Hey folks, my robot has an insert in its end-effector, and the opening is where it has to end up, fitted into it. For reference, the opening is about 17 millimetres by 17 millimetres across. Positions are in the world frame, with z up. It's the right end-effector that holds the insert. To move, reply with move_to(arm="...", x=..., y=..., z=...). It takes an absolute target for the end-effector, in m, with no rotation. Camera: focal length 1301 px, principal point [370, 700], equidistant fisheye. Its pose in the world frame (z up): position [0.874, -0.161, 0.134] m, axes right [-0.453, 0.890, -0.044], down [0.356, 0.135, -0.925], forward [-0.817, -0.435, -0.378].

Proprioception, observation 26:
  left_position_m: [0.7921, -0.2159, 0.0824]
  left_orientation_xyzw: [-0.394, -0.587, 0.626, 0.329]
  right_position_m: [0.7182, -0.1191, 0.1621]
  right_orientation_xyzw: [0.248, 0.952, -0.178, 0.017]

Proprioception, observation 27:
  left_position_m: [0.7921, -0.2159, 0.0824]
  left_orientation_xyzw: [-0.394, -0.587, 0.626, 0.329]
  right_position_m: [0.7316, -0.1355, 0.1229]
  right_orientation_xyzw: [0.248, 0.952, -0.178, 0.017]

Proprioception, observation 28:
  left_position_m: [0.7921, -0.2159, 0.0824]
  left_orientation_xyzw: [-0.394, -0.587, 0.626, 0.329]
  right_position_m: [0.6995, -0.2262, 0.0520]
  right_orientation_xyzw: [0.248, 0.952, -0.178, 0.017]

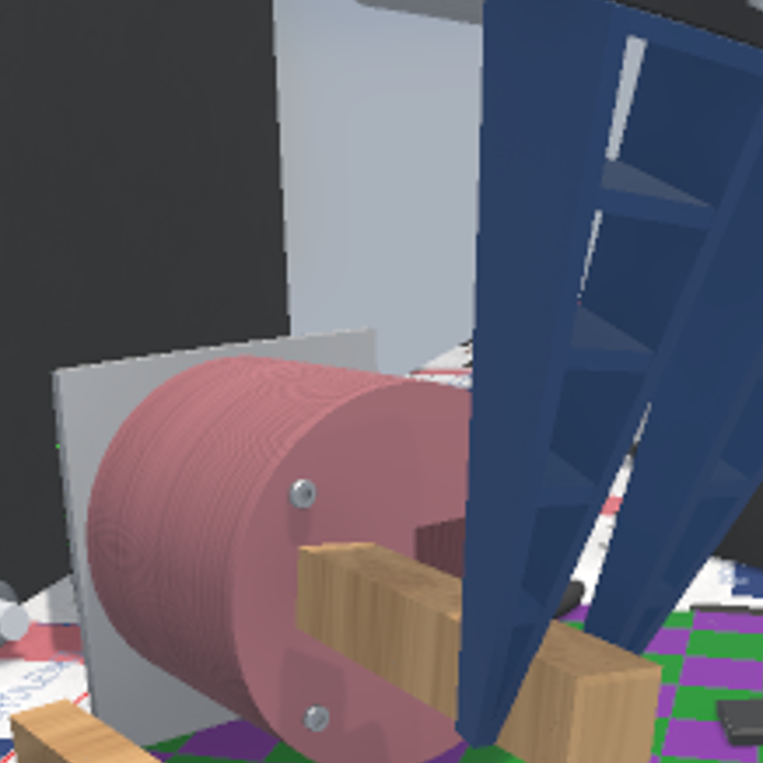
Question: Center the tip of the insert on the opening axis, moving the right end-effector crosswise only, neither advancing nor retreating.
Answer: move_to(arm="right", x=0.6706, y=-0.2108, z=0.0492)
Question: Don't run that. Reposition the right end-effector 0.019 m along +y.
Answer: move_to(arm="right", x=0.6995, y=-0.2072, z=0.0520)
